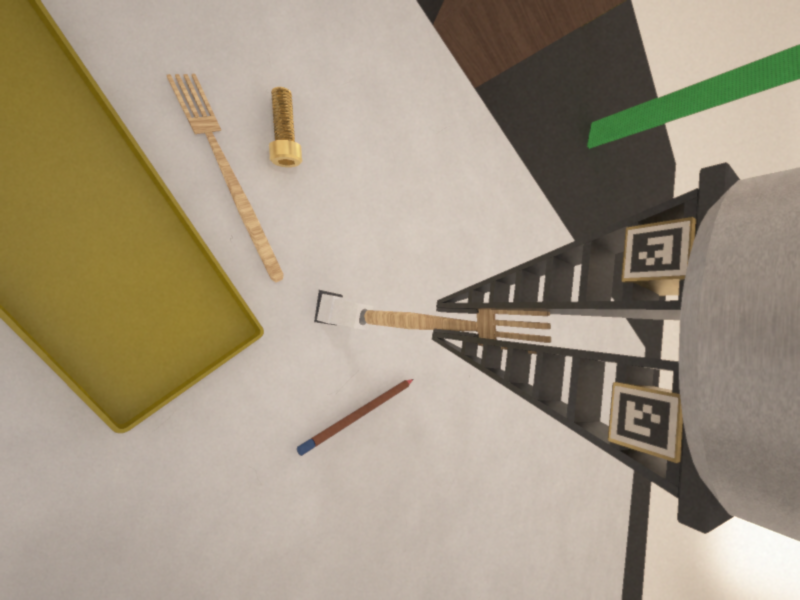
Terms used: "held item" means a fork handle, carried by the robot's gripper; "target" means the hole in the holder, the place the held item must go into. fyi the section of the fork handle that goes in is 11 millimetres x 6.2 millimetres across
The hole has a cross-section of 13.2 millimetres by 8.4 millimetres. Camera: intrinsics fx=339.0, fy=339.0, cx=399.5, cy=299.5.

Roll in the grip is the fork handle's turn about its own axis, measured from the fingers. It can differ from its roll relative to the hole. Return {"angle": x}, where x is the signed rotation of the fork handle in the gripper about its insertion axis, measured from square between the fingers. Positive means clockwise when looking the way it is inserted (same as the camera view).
{"angle": -15}
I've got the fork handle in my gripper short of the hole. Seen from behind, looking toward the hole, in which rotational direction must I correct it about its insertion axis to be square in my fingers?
Clockwise
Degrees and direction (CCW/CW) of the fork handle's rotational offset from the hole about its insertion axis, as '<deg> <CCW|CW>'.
15 CCW
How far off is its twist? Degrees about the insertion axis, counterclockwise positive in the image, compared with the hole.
+15
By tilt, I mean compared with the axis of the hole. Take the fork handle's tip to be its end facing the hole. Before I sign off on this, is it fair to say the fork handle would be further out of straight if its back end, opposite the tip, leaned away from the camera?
No
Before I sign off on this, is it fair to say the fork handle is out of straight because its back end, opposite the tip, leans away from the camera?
No
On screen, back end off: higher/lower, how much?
Higher, 4°
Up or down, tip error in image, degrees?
Down 4°
